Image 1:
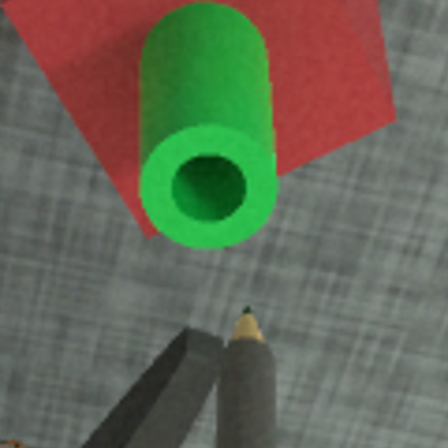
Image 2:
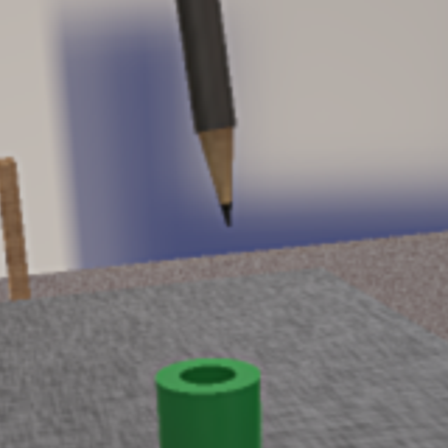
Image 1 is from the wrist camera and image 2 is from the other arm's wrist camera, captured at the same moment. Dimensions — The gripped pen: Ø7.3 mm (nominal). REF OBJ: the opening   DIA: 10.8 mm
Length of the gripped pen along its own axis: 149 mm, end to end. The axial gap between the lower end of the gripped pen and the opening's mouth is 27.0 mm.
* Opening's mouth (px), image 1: [208, 188]
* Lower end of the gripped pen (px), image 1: [247, 308]
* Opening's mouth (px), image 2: [207, 374]
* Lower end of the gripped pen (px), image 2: [228, 226]
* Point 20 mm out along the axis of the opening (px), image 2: [204, 268]
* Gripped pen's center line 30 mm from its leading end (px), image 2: [203, 44]
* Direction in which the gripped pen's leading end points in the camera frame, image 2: [0.17, 0.95, 0.27]
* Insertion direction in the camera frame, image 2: [0.06, 0.91, 0.41]
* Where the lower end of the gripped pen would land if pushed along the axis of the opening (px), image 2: [232, 371]
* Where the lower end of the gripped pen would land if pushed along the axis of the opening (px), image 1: [240, 195]
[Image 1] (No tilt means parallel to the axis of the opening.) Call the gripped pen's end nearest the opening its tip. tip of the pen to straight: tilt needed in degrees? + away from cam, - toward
-10°
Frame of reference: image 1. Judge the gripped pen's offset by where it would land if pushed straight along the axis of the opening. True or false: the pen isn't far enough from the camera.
False
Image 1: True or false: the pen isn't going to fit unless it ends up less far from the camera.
True
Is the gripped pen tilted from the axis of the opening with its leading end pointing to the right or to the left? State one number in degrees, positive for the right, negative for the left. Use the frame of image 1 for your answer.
2
